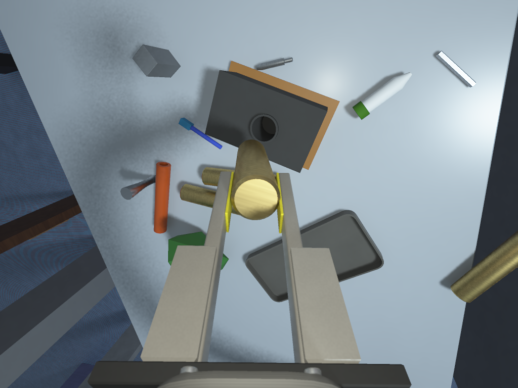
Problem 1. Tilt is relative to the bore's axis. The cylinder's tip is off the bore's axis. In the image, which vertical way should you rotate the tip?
Up
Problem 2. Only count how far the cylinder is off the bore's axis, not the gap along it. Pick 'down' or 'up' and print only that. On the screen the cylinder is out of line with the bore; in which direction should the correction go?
up
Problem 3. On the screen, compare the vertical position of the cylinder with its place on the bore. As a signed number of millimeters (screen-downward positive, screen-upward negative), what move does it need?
-17 mm
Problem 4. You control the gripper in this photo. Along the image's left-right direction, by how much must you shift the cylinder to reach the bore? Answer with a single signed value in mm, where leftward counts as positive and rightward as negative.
-2 mm
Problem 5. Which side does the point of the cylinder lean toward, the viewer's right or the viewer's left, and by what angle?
The viewer's left, 17°
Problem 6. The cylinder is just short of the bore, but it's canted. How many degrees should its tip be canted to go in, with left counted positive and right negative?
-17°
